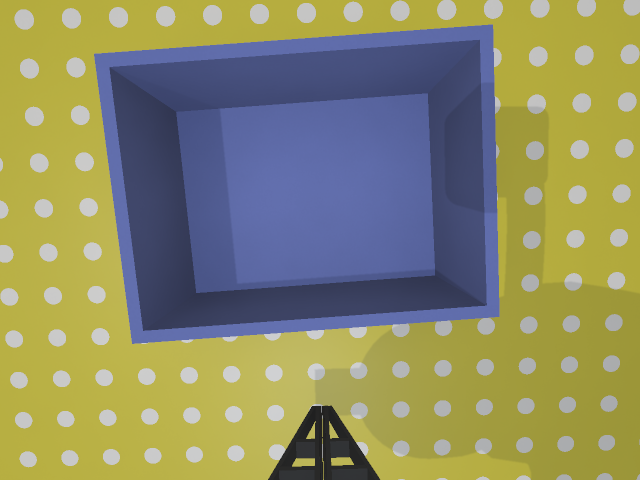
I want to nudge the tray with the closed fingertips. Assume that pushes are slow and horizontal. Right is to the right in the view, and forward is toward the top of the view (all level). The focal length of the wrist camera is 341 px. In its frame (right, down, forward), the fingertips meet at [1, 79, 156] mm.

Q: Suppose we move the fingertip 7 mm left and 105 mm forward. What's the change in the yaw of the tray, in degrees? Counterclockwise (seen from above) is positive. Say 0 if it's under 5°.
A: 0

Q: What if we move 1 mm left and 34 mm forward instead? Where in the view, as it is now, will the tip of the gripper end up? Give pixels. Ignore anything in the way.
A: [319, 341]

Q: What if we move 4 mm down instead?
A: [321, 408]

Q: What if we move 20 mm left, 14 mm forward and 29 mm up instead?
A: [268, 425]
